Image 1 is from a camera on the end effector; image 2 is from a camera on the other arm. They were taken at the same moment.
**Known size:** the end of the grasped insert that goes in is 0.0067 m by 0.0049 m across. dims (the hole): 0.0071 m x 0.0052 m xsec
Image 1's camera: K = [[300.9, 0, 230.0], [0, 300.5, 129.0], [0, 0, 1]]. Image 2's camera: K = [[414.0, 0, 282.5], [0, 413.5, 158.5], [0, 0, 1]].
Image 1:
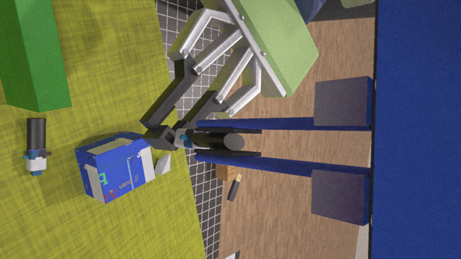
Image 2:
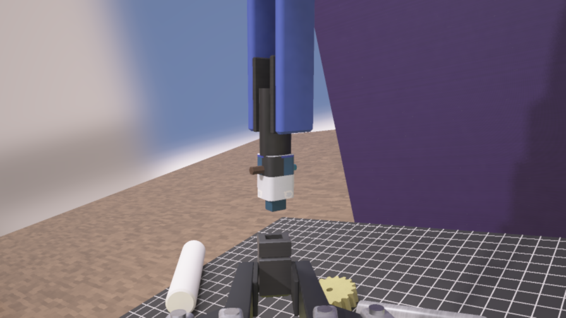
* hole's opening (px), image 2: (273, 236)
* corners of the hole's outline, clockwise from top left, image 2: (264, 235), (281, 234), (283, 238), (265, 239)
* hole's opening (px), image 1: (170, 138)
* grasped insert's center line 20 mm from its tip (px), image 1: (199, 139)
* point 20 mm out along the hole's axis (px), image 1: (188, 139)

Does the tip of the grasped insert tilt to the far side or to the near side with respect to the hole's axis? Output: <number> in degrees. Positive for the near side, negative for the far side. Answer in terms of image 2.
0
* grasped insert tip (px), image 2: (275, 209)
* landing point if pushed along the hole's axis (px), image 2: (275, 236)

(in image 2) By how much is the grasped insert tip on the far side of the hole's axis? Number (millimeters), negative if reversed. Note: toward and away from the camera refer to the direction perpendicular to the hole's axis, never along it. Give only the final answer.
0.5
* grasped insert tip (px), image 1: (179, 138)

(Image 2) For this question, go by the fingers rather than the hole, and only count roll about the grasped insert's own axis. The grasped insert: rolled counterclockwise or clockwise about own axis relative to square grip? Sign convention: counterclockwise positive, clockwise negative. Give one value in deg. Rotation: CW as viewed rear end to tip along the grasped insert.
-8

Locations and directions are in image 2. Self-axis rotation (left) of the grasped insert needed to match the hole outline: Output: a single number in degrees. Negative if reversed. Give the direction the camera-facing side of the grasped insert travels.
28

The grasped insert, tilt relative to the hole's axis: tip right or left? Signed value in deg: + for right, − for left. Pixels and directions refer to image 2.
0
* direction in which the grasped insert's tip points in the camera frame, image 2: [0.00, 0.99, 0.15]
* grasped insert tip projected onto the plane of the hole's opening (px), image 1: (169, 137)

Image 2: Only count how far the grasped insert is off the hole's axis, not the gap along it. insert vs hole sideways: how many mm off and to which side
0.8 mm, right
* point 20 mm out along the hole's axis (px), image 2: (273, 188)
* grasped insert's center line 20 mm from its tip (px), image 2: (275, 160)
